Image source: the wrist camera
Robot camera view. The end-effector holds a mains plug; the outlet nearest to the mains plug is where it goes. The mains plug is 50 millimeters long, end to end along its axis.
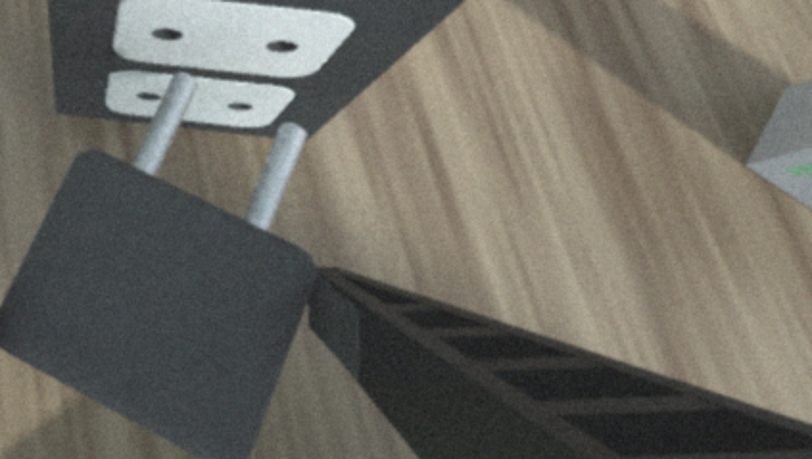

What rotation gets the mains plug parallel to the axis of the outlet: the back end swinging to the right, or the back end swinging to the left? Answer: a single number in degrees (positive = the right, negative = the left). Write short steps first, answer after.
Tip at (240, 102)
30 mm back along its center line: (165, 274)
If it were straight, that would be at (233, 295)
The difference has a component of 69.0 px to the left
At about 6.78 px/mm, that's 69.0 / 6.78 = 10.2 mm
Its back end leans asin(10.2 / 30) = 20° that way, so its tip points to the right
Answer: 20

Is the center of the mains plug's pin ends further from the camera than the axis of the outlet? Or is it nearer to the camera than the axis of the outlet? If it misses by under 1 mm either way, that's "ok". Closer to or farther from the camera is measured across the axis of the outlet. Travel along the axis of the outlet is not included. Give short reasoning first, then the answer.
Tip at (240, 102), outlet at (224, 40)
Gap along the axis ≈ 9.8 mm
Pushed straight in, it lands at (242, 46)
Its miss has a component of 5.3 px further from the camera
Scale that way ≈ 2.25 px/mm
Offset = 5.3 / 2.25 = 2.4 mm
Answer: further

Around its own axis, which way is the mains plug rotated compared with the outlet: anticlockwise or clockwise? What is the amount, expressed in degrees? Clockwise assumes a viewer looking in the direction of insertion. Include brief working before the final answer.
Across its tip, its midline runs from (175, 72) to (307, 133)
Matched to the outlet, that would run from (175, 72) to (307, 133)
So it's rolled about 0°
Answer: 0°

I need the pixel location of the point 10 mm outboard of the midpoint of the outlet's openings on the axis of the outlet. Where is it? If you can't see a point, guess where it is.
(221, 98)
